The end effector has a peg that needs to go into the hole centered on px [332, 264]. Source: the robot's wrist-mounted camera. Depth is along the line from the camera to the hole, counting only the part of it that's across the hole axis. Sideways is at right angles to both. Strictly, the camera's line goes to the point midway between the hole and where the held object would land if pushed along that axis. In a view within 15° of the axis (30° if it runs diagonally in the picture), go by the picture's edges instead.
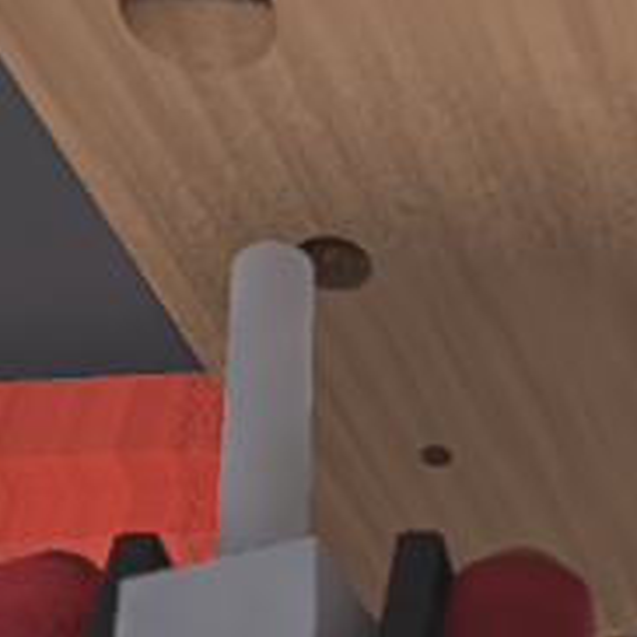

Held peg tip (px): x=273, y=269
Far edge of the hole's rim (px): x=326, y=290
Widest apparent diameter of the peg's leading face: 81 px
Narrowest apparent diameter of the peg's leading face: 54 px
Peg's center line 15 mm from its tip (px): x=265, y=458
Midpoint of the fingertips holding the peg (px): x=302, y=583
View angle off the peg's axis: 45 deg
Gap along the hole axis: 8 mm
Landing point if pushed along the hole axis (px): x=293, y=179
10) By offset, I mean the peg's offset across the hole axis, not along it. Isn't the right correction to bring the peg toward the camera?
No
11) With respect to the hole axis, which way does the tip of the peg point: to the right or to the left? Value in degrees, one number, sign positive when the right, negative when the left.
-7
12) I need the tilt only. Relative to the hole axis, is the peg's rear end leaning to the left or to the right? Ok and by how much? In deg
7 deg right
